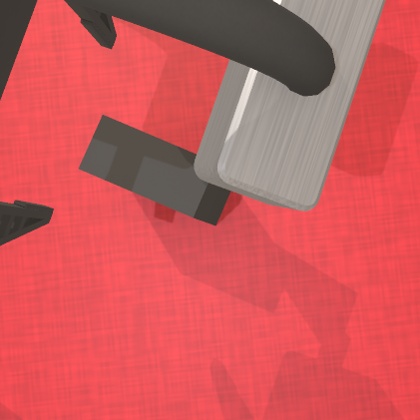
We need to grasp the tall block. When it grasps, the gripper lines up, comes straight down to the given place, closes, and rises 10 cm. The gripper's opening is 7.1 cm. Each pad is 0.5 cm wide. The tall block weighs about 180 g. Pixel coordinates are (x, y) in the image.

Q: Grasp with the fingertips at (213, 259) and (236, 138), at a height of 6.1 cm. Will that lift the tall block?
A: No
